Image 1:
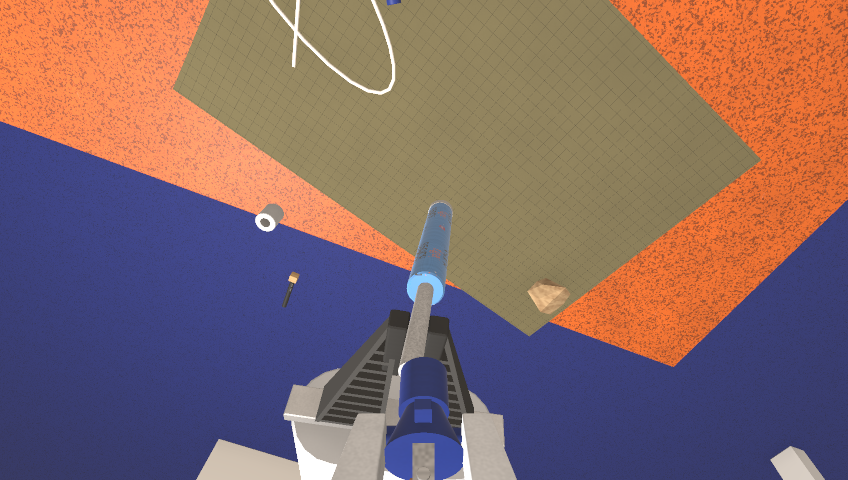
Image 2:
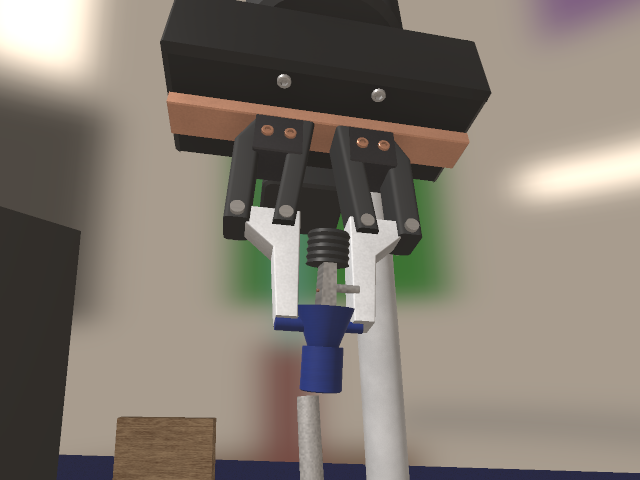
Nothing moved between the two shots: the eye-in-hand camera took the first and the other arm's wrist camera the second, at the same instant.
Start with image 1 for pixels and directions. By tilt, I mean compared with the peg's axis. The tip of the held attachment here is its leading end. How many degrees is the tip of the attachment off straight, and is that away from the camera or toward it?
9.8°, toward the camera
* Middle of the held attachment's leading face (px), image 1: (423, 372)
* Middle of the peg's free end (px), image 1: (409, 372)
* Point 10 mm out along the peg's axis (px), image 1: (404, 399)
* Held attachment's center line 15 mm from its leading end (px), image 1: (423, 425)
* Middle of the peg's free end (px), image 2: (307, 396)
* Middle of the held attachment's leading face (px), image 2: (320, 390)
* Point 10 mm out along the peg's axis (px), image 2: (305, 358)
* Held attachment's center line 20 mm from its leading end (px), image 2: (324, 317)
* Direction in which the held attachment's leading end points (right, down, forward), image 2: [-0.06, 0.97, -0.24]
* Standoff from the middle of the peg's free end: 1.3 mm
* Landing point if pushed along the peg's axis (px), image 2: (320, 395)
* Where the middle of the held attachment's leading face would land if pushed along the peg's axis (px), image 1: (424, 369)
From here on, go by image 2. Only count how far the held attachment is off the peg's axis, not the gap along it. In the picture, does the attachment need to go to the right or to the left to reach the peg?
It needs to go to the left.
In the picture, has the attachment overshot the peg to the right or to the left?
It has overshot to the right.
